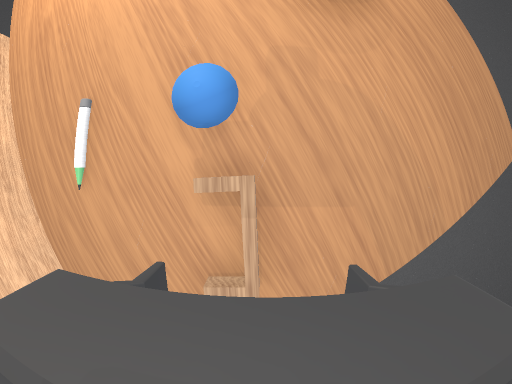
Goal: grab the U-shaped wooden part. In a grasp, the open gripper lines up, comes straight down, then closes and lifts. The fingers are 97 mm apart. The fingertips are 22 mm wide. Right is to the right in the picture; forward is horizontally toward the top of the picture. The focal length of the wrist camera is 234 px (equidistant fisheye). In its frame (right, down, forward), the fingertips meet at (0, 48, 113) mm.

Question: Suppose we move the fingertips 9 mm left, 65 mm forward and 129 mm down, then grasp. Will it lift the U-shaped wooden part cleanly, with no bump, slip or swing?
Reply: No
